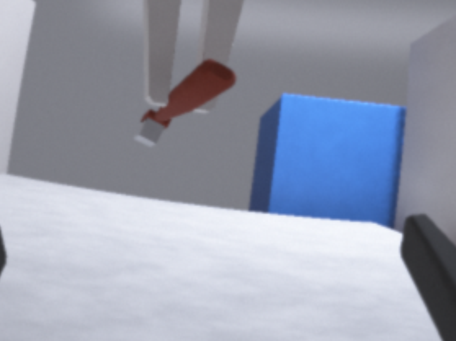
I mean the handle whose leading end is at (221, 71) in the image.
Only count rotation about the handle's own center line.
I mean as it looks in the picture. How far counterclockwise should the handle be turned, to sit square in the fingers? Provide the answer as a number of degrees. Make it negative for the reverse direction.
19.3

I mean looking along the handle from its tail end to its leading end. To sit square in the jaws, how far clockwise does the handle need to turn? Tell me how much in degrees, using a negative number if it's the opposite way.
19.3
